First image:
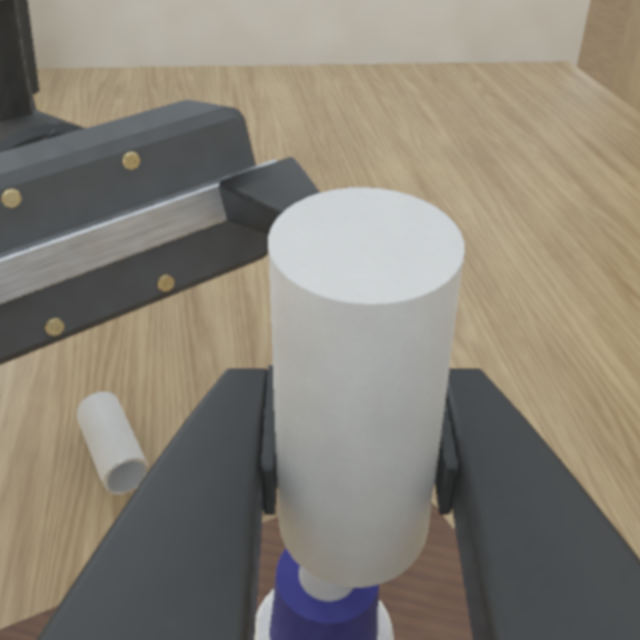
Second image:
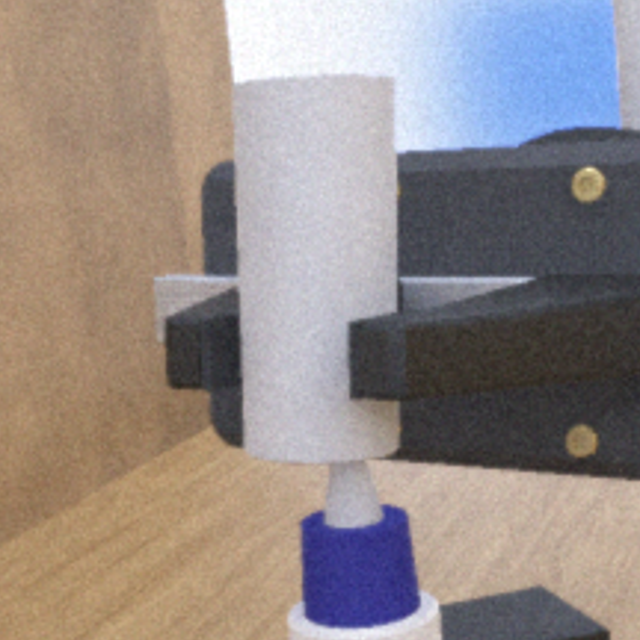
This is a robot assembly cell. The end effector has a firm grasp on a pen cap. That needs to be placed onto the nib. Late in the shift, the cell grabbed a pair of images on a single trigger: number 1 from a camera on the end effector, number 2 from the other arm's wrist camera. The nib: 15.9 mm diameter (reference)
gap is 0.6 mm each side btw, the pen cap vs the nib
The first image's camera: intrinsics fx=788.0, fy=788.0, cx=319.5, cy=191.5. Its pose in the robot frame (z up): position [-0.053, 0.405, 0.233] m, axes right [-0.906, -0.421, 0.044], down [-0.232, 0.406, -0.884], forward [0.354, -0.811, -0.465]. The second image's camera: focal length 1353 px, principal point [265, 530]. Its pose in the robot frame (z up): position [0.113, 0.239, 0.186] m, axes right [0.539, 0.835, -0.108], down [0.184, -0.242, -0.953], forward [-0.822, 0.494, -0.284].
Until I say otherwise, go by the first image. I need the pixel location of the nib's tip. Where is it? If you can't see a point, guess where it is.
[330, 532]

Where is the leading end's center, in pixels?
[353, 516]

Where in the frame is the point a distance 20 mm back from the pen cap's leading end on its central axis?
[358, 414]

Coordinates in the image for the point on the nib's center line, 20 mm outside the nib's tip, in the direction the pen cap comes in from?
[339, 420]

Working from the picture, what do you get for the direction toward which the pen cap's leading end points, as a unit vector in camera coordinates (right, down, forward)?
[-0.01, 0.84, 0.54]

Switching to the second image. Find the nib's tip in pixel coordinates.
[347, 457]

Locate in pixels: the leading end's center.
[321, 450]

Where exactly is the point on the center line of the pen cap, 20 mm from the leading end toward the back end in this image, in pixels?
[318, 295]

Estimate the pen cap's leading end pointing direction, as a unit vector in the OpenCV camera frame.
[0.03, 0.97, 0.24]

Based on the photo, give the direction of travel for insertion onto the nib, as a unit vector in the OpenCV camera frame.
[0.11, 0.95, 0.28]

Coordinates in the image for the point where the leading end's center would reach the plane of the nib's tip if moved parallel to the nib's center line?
[322, 459]

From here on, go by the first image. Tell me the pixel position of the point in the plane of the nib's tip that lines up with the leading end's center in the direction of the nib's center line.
[352, 523]

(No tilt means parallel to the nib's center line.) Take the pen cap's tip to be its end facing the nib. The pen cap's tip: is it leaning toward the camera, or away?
away

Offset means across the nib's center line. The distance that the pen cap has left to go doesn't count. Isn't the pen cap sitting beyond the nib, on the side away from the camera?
Yes

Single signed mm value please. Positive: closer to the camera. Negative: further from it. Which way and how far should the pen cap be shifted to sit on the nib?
1.8

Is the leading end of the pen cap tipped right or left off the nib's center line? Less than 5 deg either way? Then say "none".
none

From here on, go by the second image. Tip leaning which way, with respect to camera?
Toward the camera.

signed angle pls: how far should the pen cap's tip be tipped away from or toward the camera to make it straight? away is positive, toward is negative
+3°
